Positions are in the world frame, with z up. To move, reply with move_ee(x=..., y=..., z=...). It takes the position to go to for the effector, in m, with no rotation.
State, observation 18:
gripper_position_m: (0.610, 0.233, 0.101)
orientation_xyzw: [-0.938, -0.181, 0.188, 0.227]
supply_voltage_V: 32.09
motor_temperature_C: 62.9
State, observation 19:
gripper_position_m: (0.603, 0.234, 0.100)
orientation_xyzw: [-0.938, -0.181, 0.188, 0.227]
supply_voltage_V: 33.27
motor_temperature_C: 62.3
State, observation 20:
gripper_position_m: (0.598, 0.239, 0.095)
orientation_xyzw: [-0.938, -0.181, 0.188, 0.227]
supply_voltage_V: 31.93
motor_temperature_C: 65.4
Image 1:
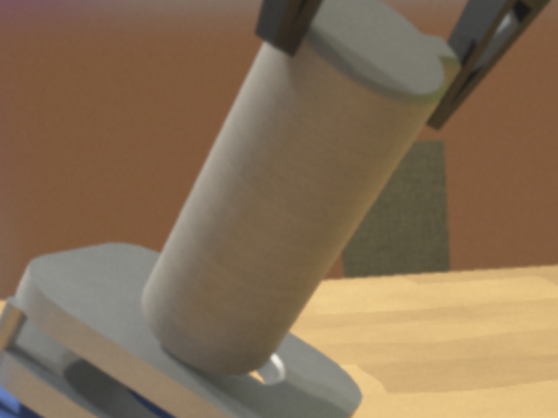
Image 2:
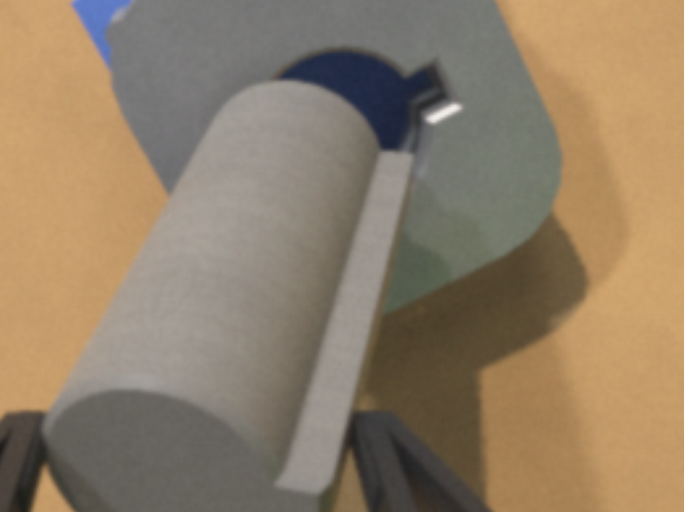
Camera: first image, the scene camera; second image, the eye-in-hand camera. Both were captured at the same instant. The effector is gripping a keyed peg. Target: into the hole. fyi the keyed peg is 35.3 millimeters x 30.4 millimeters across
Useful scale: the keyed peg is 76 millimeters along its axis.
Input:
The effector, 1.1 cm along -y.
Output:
move_ee(x=0.598, y=0.228, z=0.095)
